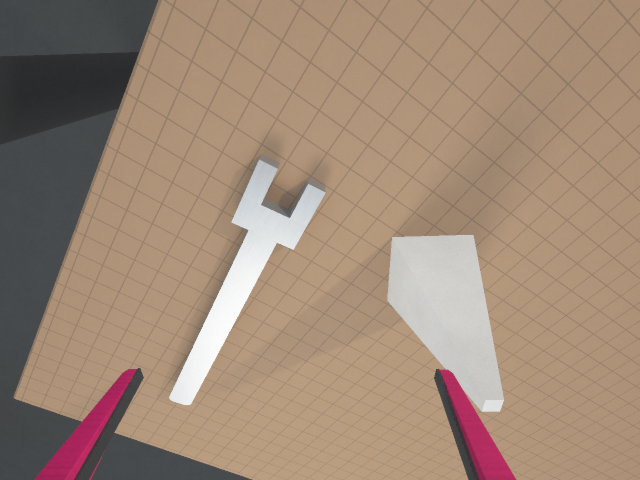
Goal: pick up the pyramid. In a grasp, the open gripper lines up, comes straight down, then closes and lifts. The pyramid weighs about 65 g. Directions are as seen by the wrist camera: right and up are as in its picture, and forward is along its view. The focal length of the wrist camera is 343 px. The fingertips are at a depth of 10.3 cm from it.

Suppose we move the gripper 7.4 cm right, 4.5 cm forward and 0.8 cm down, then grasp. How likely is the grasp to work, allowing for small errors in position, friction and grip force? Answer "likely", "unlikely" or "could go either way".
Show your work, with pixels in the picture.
Open fingertips: [367, 351] and [572, 351]
Their height above the table: 6.4 cm
Way in: clear.
The fingers overlap it by 2.5 cm from their tips.
Width at the pads: 1.7 cm
Once gripped, the pads press on it about 10° from head-on.
Weight: about 65 g
Center of mass: [441, 297], 0.1 cm horizontally from the middle of where it's gripped
The pads can hold that.
Answer: likely

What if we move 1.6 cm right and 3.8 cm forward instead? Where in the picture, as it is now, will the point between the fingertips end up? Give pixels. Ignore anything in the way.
[336, 338]

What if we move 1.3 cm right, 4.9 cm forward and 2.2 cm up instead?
[329, 281]

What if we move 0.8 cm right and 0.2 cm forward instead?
[314, 370]

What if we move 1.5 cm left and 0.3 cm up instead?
[238, 363]

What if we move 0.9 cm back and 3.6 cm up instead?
[285, 253]

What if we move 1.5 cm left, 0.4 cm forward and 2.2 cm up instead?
[242, 295]

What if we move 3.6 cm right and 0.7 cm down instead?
[408, 396]

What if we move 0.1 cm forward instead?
[288, 371]
